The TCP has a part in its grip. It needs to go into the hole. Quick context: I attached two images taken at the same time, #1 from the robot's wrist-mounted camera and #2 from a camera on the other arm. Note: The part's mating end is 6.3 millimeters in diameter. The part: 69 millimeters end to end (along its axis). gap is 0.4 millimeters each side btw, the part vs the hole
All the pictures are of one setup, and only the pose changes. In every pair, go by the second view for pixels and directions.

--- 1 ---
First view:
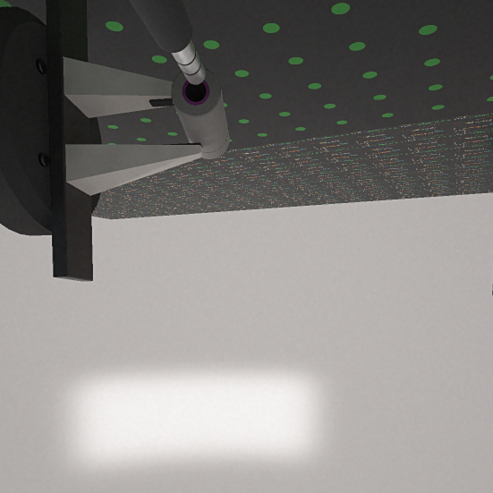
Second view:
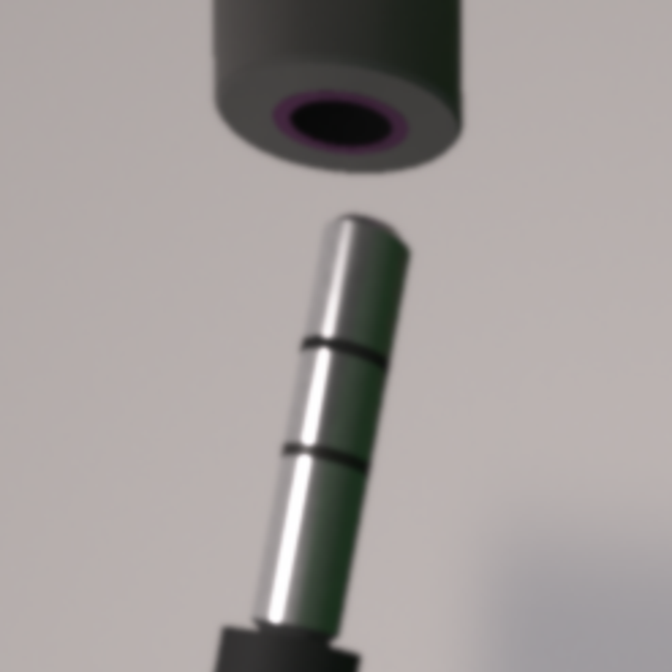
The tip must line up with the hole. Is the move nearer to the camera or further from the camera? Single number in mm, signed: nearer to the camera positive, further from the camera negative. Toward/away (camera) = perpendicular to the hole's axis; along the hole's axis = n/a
+0.8
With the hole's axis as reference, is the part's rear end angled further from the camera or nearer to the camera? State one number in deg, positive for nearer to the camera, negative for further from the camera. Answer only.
0
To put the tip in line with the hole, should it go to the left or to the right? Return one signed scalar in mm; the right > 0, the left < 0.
-1.9
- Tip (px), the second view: (370, 228)
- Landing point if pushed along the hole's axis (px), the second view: (368, 131)

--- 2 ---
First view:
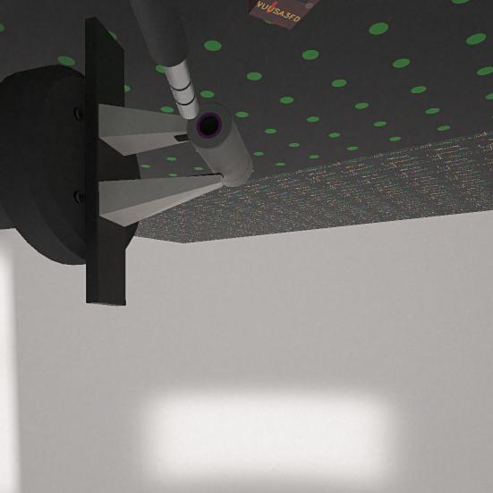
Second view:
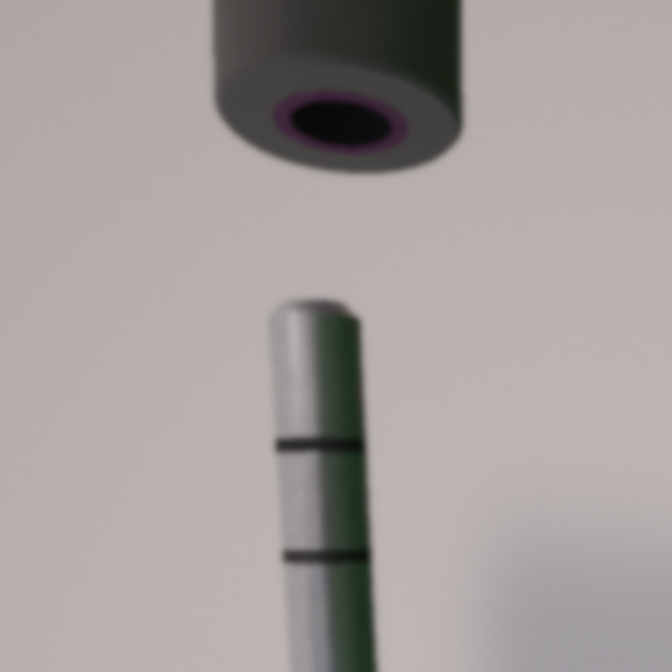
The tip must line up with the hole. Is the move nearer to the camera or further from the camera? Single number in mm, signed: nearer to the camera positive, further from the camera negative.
-2.2
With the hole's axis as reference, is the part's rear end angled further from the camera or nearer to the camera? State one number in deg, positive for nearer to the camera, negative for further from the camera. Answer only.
-9
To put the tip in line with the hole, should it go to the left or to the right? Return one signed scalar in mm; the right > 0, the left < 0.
+2.1
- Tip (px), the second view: (313, 304)
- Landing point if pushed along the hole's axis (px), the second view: (310, 105)

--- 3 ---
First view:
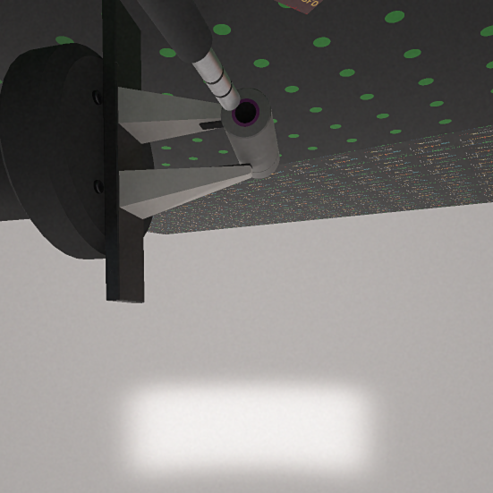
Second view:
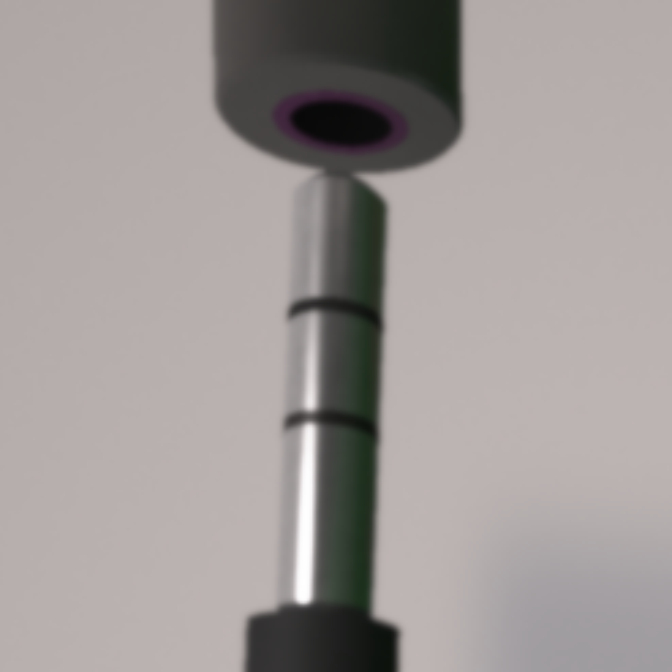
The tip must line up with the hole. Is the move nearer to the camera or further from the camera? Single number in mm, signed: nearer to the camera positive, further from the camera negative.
-3.7
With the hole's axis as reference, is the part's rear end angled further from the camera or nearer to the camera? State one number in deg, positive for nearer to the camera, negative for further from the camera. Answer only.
+7
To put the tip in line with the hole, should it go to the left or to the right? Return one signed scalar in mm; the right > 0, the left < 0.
+0.1
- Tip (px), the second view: (341, 190)
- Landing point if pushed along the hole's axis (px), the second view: (339, 98)

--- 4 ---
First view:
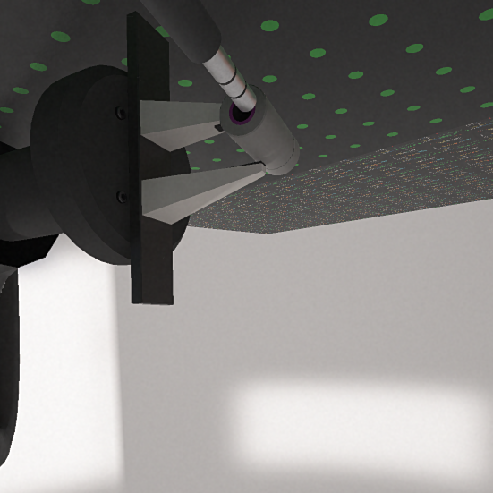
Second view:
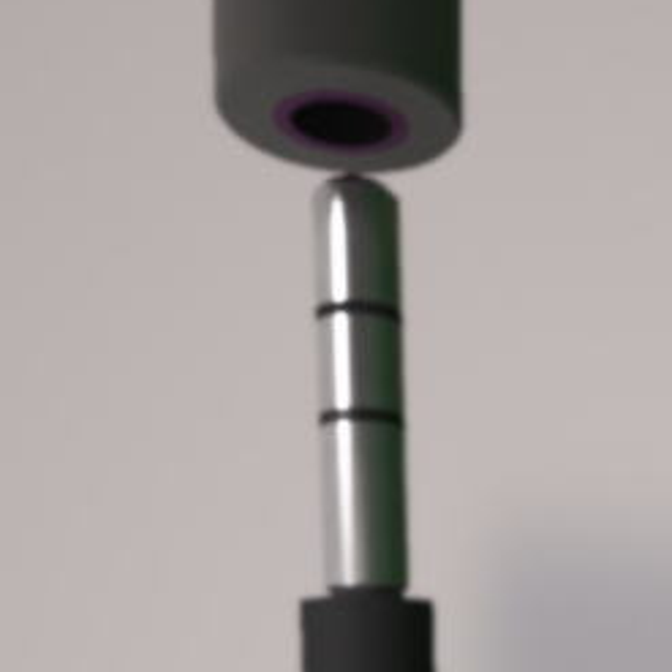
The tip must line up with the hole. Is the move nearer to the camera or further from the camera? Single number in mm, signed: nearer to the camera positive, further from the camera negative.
+3.2
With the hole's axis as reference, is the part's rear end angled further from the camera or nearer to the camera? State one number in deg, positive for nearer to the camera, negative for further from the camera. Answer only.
-1
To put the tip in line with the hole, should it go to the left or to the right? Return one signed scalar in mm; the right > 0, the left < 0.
-1.0
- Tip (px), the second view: (355, 186)
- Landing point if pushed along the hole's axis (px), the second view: (355, 145)
